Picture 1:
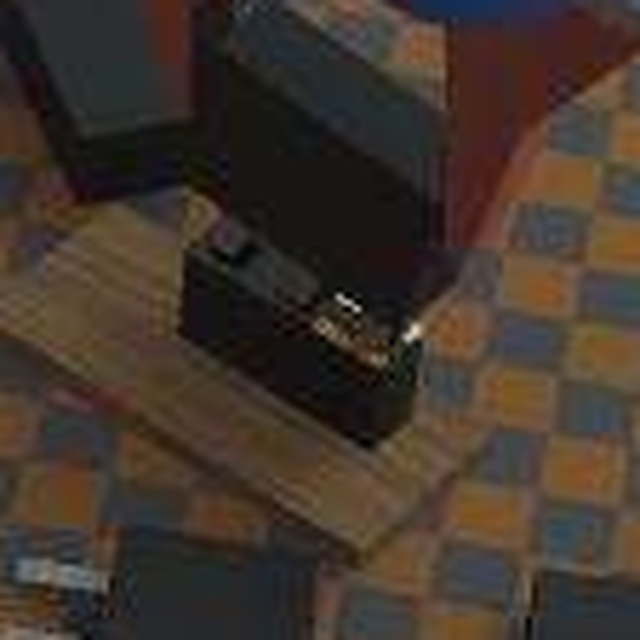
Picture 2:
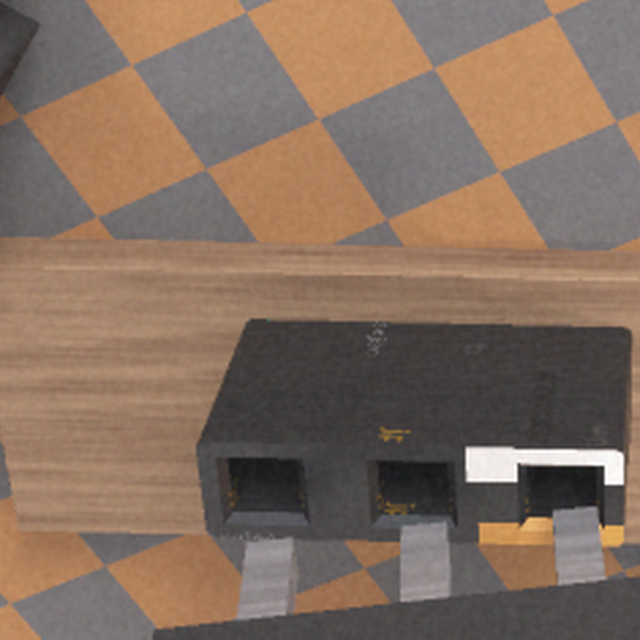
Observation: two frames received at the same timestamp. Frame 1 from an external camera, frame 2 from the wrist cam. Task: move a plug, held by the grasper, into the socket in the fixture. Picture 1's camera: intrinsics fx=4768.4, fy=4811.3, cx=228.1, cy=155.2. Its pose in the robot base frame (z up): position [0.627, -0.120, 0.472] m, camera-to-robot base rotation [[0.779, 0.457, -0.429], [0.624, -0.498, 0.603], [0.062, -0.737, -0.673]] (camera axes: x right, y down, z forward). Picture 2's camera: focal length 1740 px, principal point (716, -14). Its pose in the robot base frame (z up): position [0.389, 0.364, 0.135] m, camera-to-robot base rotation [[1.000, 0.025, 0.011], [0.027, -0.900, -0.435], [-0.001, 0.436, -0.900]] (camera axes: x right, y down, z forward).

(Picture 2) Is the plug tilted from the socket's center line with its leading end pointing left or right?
Left
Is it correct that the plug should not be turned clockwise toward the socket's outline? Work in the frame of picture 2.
No
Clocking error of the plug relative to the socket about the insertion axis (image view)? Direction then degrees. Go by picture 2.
CCW 2 deg
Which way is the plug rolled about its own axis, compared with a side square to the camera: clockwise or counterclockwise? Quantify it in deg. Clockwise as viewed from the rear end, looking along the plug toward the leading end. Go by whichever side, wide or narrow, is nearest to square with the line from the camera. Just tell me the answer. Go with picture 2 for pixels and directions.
4 degrees counterclockwise
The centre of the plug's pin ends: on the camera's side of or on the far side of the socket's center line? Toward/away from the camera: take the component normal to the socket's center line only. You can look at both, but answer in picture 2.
Far side
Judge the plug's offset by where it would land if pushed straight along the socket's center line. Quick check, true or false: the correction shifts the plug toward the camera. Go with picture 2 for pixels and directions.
True
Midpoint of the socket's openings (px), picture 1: (303, 288)
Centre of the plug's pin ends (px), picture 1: (299, 292)
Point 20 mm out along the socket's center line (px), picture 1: (314, 179)
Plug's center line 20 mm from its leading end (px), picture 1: (327, 193)
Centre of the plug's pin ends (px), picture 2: (425, 541)
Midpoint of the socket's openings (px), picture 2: (412, 495)
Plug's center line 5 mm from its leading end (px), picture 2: (425, 587)
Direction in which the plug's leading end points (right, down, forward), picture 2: [-0.15, -0.44, 0.89]
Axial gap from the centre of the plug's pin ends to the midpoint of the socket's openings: 2.2 mm
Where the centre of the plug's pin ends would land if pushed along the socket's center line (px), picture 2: (429, 521)
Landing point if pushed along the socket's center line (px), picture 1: (298, 304)
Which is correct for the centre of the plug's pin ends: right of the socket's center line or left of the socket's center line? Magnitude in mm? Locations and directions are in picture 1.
0.5 mm left
